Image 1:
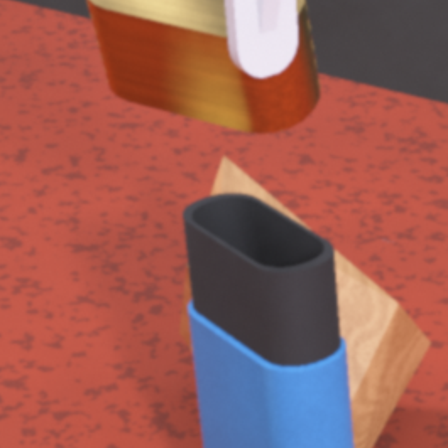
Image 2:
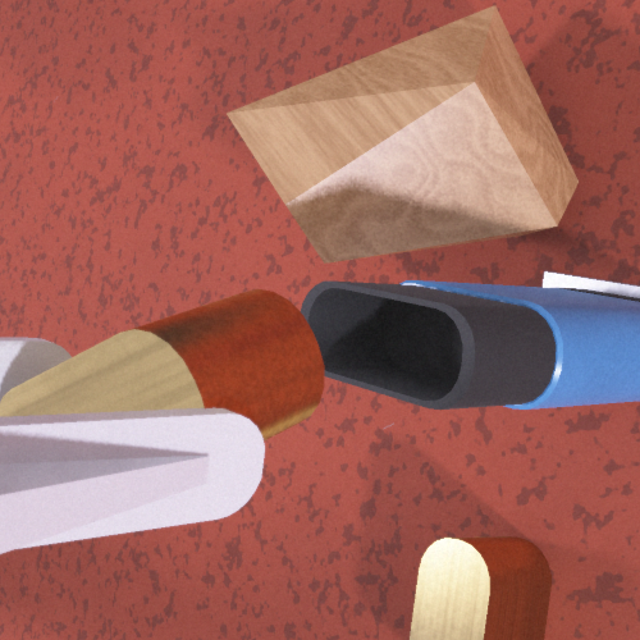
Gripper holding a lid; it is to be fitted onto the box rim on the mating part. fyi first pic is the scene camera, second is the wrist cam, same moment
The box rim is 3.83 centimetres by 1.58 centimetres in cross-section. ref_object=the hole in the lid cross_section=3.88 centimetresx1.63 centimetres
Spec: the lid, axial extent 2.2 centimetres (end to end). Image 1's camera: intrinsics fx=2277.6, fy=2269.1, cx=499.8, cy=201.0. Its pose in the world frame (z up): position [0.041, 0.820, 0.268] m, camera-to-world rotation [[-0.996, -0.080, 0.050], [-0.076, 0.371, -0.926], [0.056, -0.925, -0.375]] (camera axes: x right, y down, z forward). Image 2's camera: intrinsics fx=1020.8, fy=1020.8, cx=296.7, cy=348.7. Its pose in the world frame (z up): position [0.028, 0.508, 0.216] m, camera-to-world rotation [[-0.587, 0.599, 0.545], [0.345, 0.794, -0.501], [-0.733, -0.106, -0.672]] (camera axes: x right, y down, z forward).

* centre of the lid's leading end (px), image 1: (213, 86)
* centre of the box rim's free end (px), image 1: (256, 231)
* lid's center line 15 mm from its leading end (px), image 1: (199, 21)
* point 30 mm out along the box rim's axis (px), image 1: (243, 84)
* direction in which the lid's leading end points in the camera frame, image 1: [0.08, 0.73, 0.68]
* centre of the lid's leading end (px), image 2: (211, 382)
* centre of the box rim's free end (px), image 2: (378, 341)
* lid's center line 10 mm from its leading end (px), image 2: (160, 404)
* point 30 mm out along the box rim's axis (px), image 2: (224, 342)
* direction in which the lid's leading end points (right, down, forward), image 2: [0.61, -0.25, 0.75]
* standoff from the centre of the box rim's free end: 0.031 m
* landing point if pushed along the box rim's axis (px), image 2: (371, 377)
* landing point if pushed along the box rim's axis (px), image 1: (228, 239)

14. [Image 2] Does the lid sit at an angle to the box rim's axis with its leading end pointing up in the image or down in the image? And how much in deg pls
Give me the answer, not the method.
up, 15 degrees

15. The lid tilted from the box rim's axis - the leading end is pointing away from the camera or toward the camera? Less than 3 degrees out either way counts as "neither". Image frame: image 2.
away

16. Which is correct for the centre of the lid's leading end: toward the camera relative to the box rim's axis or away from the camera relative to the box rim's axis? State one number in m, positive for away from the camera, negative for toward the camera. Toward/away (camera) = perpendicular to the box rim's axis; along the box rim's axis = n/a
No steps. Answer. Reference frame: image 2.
0.002

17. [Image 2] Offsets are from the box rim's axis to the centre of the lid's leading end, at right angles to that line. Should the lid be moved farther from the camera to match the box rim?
No

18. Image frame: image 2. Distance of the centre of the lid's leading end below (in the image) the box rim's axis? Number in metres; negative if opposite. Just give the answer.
0.006

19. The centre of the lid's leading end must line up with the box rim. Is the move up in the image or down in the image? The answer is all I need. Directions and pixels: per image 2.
up

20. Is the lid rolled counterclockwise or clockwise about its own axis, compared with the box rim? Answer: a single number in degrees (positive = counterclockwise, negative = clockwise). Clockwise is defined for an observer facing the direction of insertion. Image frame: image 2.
27

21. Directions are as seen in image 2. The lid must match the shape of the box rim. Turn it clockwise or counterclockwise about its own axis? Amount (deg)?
clockwise, 27 degrees

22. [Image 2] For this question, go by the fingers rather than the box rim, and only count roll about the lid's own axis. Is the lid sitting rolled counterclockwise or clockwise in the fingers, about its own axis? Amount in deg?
counterclockwise, 26 degrees

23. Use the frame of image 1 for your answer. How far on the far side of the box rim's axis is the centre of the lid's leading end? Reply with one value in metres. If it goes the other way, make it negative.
-0.002

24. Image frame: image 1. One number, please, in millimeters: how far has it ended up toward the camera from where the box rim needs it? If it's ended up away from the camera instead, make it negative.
+2 mm
